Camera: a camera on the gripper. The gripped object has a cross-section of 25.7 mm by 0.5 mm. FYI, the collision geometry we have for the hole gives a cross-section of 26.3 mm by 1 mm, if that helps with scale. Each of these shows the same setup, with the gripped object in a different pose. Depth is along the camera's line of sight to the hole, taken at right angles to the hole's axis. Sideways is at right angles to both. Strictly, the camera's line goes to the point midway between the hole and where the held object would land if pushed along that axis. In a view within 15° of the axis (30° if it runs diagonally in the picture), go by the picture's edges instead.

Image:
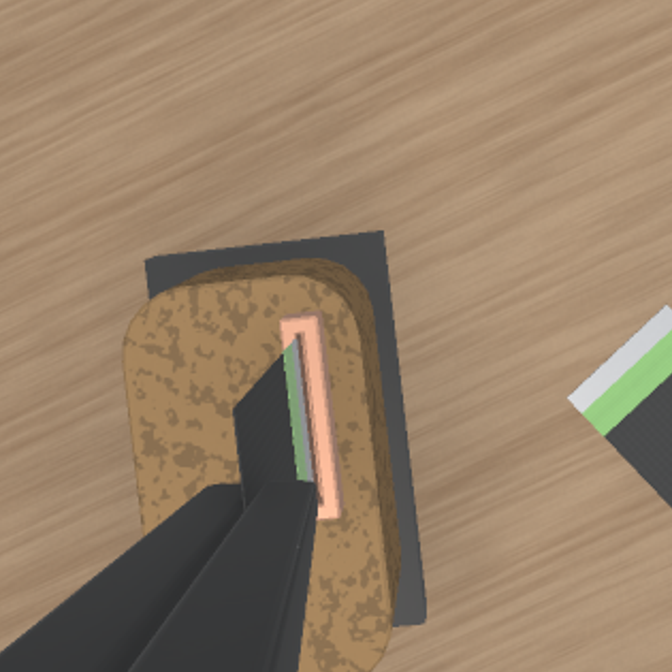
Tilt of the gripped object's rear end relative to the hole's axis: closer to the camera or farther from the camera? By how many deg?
0°

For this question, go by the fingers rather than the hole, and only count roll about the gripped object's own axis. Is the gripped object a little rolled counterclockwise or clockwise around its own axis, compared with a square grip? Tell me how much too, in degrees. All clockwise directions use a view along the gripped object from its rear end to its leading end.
4° counterclockwise
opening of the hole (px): (309, 419)
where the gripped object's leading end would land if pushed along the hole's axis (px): (308, 419)
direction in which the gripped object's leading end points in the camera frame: [0.03, -0.01, 1.00]
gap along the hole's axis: 2.8 mm

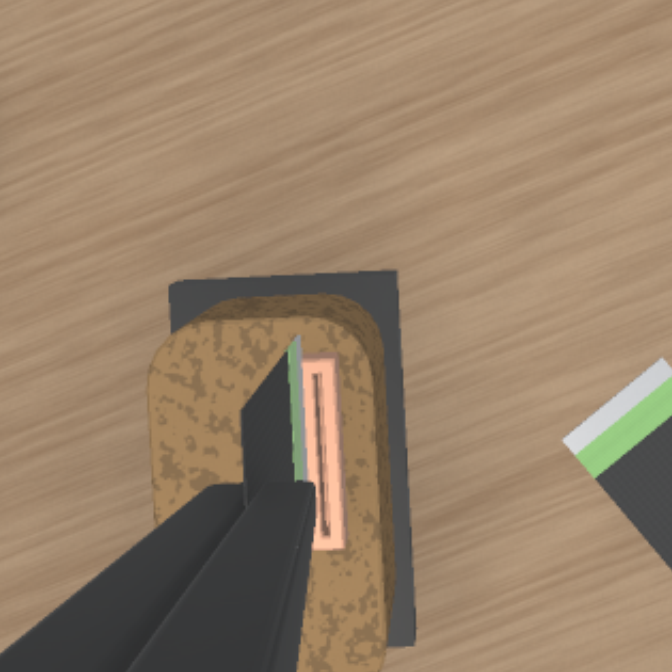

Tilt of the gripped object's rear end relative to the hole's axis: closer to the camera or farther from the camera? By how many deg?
0°

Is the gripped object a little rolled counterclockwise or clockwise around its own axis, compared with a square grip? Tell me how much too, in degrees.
0°

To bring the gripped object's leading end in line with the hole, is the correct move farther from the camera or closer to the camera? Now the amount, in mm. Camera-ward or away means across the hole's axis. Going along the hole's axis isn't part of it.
7.8 mm farther
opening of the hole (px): (321, 455)
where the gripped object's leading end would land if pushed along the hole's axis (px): (315, 399)
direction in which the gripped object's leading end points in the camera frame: [0.02, -0.03, 1.00]
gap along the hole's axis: 11.2 mm

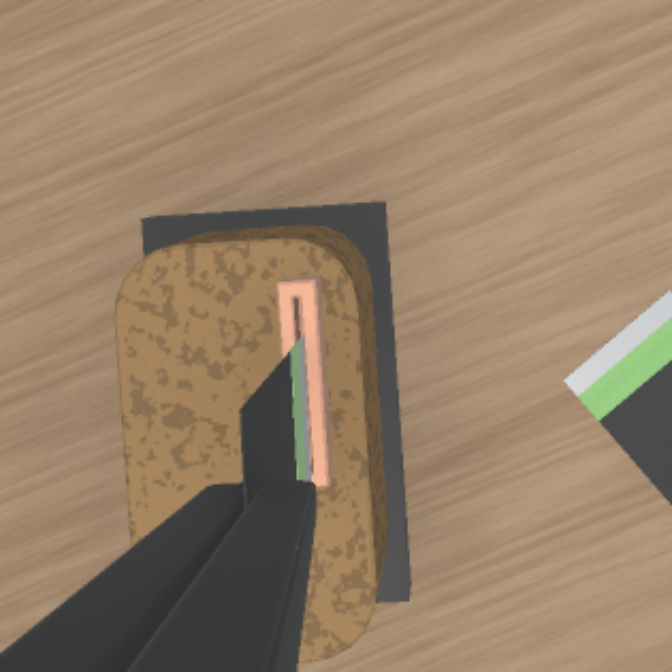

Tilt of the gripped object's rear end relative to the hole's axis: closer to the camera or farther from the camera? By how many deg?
0°

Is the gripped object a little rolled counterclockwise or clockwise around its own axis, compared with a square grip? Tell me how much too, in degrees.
0°

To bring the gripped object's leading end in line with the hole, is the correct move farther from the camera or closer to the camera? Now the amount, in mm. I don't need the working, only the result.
4.4 mm closer
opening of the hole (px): (302, 385)
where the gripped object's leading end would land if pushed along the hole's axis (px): (307, 422)
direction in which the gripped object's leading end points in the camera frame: [0.04, -0.02, 1.00]
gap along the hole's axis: 0.2 mm

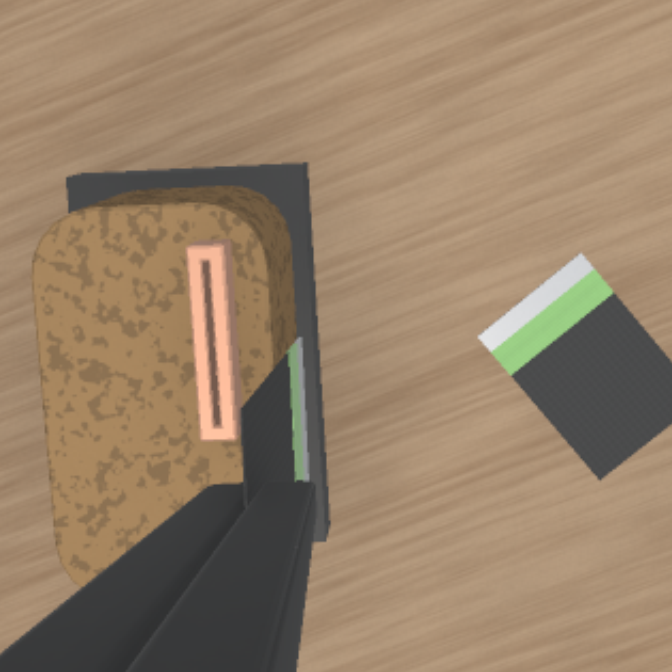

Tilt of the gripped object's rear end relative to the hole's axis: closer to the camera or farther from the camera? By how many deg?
3° closer

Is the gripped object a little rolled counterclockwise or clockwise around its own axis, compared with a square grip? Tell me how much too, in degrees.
0°

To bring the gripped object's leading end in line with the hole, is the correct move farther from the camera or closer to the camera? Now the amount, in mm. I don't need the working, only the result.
0.3 mm closer
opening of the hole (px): (211, 344)
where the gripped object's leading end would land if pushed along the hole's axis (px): (311, 407)
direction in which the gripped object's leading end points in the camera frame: [0.03, -0.02, 1.00]
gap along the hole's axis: 6.6 mm

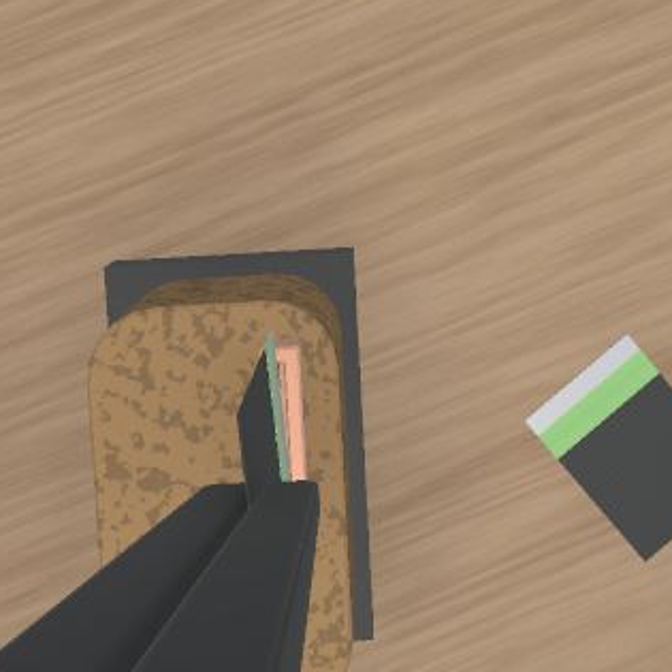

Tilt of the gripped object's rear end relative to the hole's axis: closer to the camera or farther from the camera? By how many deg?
0°

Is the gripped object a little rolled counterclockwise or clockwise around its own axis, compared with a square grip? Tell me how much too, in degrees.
3° counterclockwise

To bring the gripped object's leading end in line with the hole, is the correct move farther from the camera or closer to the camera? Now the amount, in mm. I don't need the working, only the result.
5.0 mm farther
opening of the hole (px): (284, 450)
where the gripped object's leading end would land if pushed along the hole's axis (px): (282, 415)
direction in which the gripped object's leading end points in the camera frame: [-0.08, -0.06, 1.00]
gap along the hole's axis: 0.2 mm

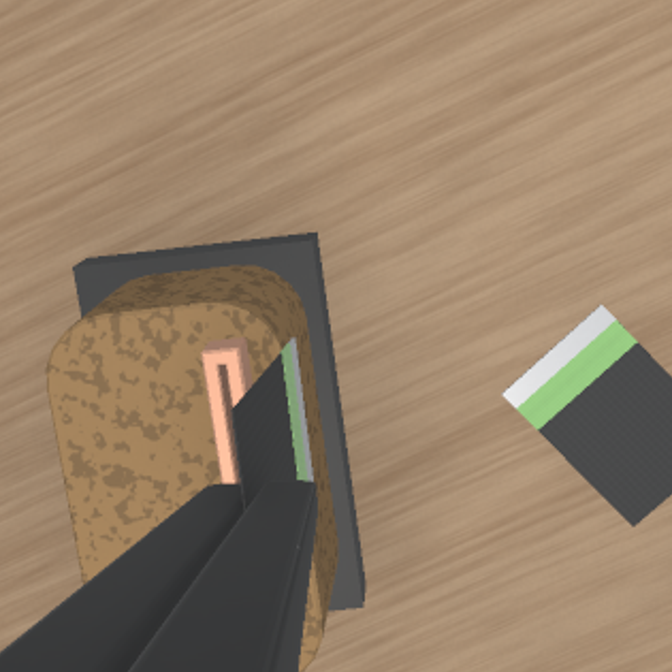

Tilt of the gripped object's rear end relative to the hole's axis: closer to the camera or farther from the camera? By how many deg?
6° closer

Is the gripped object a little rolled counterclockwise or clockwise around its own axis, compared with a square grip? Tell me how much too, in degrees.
4° counterclockwise

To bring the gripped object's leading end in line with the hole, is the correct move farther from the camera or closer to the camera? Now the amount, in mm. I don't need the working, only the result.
9.3 mm farther
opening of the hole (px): (234, 447)
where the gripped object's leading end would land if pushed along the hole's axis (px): (307, 415)
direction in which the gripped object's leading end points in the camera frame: [0.03, -0.02, 1.00]
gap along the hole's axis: 2.8 mm

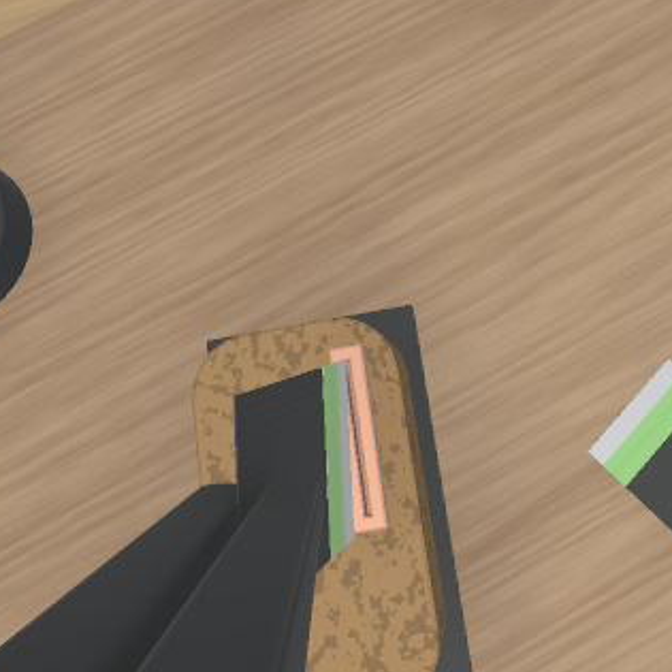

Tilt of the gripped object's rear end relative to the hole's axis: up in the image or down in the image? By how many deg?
9° down

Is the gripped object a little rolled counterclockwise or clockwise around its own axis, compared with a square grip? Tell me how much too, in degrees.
1° counterclockwise

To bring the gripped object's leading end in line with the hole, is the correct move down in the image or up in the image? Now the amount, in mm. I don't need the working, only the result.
1.1 mm up
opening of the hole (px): (356, 436)
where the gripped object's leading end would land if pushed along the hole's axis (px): (368, 443)
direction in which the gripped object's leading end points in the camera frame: [0.23, 0.10, 0.97]

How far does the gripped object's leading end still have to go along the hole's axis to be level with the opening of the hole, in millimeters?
Hard to tell when looking along the axis: about 12 to 30 mm. A side view would settle it.

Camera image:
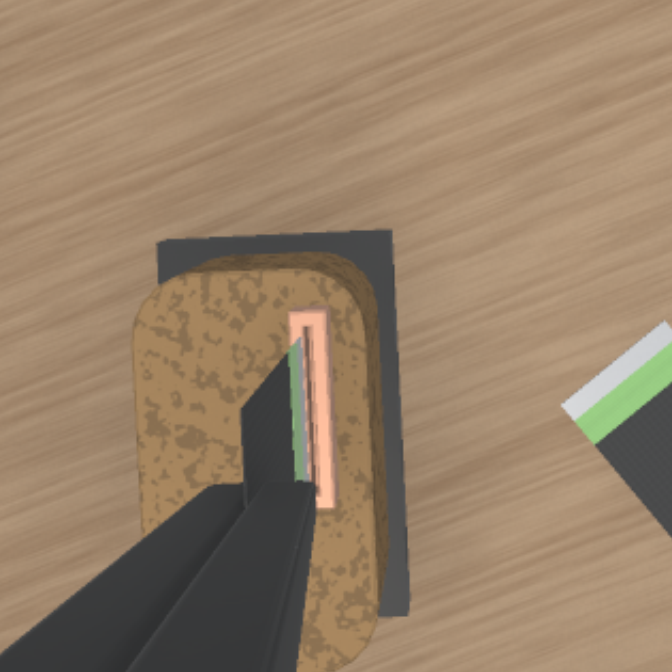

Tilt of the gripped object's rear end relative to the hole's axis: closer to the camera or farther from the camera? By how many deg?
0°

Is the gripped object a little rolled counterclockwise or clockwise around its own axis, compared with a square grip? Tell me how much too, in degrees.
0°

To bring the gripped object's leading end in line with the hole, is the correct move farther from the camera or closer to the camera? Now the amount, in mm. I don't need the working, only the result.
0.0 mm
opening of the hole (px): (311, 411)
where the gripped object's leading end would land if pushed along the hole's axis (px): (311, 411)
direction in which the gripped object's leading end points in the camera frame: [0.03, -0.02, 1.00]
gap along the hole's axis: 6.2 mm
